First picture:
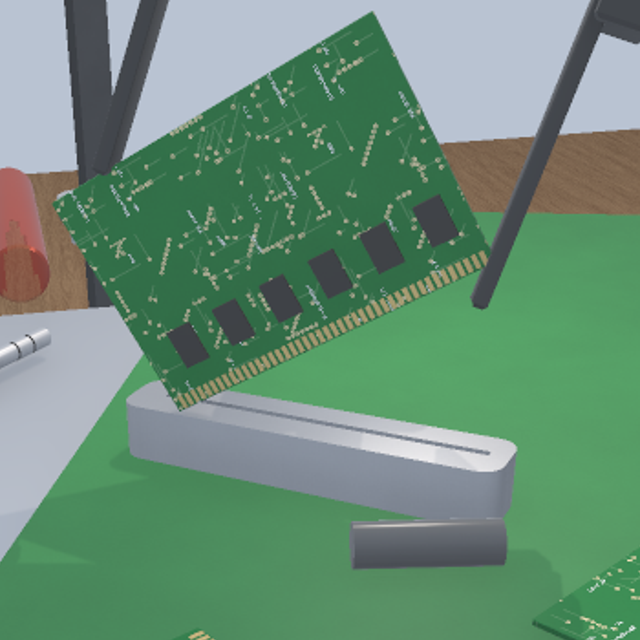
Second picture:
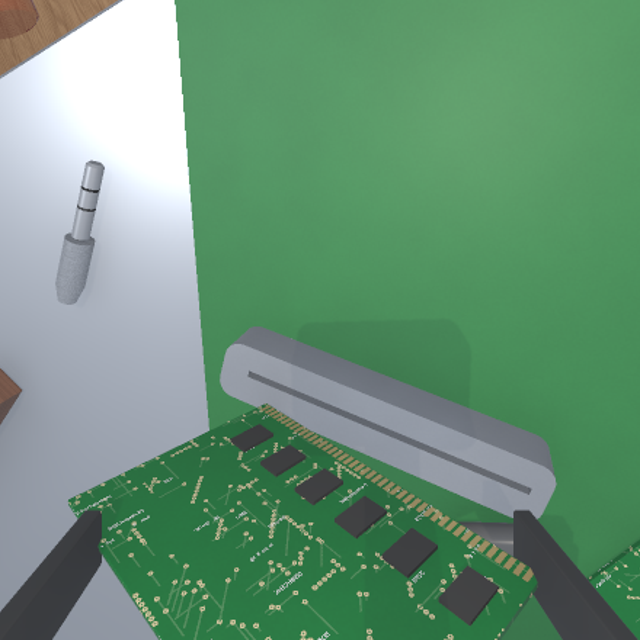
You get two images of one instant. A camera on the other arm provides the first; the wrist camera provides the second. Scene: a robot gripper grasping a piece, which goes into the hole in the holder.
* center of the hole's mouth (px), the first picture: x=318, y=422
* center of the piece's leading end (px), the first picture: x=328, y=340
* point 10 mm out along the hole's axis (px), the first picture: x=319, y=386
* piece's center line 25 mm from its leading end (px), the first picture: x=280, y=254
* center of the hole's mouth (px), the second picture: x=380, y=429
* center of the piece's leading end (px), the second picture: x=372, y=471
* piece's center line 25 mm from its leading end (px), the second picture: x=304, y=521
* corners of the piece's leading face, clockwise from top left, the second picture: x=271, y=405, x=532, y=568, x=531, y=574, x=271, y=409
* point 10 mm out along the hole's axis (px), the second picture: x=374, y=448
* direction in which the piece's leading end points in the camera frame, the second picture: [0.73, -0.18, 0.66]
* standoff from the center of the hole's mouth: 22.0 mm
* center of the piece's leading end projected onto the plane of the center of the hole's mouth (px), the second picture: x=386, y=426
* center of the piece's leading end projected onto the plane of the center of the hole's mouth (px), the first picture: x=326, y=420

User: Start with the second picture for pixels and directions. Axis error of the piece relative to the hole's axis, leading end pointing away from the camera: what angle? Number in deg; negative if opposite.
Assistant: -8

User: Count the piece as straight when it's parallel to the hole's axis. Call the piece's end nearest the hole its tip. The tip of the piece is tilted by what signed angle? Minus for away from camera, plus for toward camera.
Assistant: +8°

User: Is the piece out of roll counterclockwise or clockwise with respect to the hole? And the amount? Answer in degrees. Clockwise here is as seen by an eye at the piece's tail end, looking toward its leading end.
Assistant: 15 degrees counterclockwise

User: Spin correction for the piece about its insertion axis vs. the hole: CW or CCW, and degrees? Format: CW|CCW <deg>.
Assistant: CW 15

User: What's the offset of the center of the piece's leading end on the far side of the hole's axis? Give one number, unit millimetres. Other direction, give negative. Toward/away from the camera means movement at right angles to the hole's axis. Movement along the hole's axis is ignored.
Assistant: -1.7

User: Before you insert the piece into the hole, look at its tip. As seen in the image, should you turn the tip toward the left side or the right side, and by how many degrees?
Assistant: The left side, 28 degrees

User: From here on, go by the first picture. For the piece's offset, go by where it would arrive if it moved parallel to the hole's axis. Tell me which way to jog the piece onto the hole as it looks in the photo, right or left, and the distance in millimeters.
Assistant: Left, 2.0 millimeters
